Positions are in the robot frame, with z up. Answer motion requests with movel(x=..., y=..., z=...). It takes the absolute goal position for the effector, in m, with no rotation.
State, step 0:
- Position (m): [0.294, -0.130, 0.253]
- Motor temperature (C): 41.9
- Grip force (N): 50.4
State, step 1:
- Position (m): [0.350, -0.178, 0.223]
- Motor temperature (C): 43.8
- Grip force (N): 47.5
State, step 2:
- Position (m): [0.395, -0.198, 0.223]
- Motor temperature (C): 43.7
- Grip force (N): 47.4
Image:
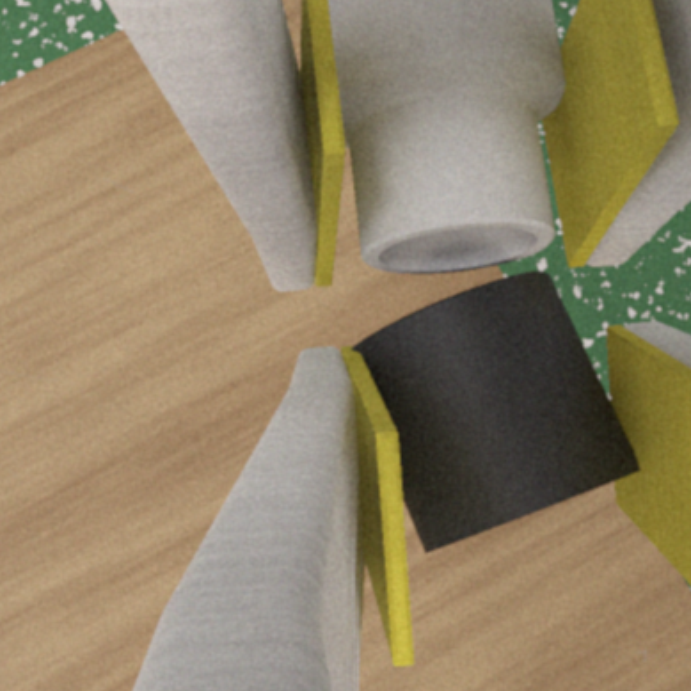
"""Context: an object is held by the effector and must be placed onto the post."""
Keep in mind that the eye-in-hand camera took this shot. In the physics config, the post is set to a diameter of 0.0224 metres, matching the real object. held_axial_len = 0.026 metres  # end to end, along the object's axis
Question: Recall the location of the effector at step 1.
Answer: [0.350, -0.178, 0.223]
